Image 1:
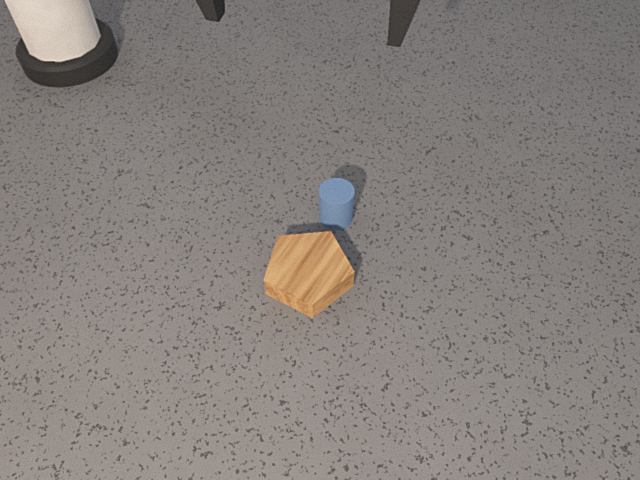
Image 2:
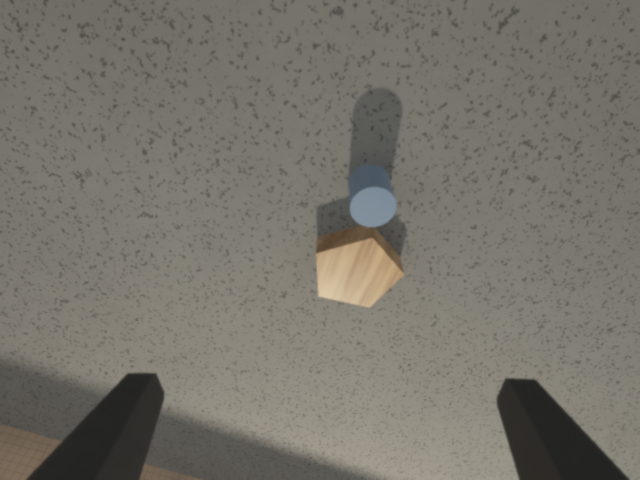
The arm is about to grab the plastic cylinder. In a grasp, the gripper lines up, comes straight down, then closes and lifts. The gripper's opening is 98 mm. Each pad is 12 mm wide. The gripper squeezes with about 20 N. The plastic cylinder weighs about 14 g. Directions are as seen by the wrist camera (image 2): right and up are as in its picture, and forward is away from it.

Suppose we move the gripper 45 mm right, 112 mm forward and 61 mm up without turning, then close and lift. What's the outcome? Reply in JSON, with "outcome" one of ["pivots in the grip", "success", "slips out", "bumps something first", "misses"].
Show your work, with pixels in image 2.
Open fingertips: (317, 206) and (488, 206)
Their height above the table: 21 mm
Way in: clear.
The fingers overlap it by 8 mm from their tips.
Width at the pads: 25 mm
Once gripped, the pads press on it head-on.
Weight: about 14 g
Center of mass: (370, 195), 4 mm horizontally from the middle of where it's gripped
The pads can hold that.
Answer: {"outcome": "success"}

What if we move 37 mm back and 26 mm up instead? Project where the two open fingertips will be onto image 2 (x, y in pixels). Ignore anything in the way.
(82, 318) and (591, 324)

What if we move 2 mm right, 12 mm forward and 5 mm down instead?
(183, 382) and (489, 387)

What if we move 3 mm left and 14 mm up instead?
(148, 335) and (488, 339)
